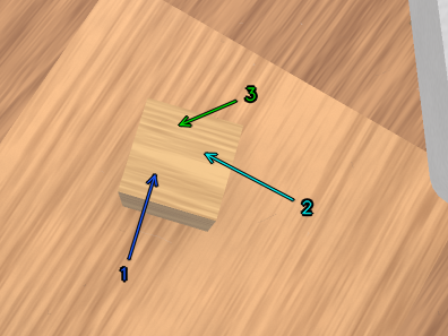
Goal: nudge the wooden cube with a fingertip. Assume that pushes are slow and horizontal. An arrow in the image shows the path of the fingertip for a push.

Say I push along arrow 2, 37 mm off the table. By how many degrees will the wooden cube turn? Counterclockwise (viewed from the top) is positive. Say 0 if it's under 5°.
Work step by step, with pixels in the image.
The push goes from (292, 199) to (206, 154).
In the image, it goes mostly left.
The center of mass is at (179, 168).
The push's line passes above the center of mass.
Pushing left, above the center of mass, turns it counterclockwise.
Answer: 23
